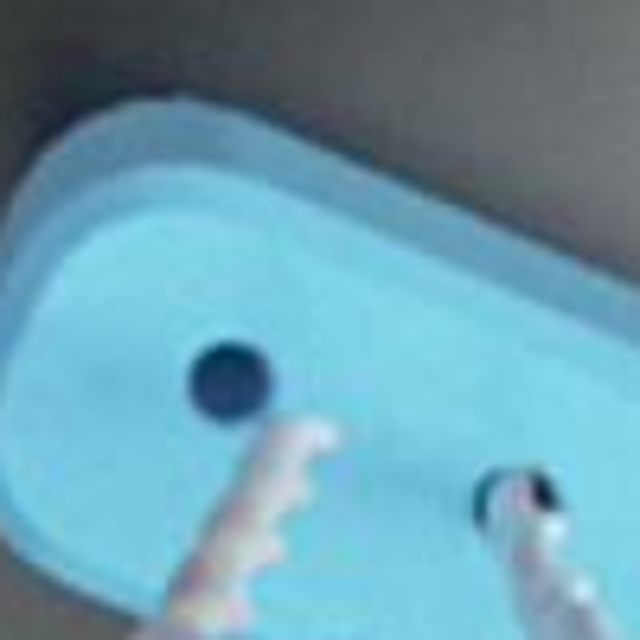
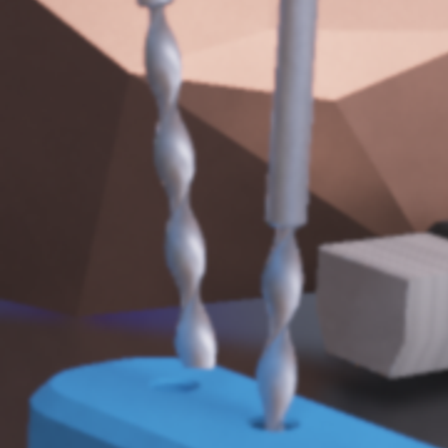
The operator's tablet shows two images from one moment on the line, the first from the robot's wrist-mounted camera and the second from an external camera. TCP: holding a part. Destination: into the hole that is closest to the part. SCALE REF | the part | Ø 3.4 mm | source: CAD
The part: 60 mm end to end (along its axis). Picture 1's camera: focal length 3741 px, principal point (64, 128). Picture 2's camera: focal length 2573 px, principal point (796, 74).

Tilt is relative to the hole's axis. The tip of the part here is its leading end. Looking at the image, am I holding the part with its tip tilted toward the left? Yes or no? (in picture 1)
No

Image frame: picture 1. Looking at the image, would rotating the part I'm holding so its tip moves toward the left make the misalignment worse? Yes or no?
No

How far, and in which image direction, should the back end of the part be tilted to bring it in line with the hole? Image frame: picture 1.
11° to the right

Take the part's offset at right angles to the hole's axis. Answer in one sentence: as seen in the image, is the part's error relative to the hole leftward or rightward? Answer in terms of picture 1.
Its error is rightward.

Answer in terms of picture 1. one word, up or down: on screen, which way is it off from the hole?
down

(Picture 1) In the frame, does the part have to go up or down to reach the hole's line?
It has to go up in the frame.
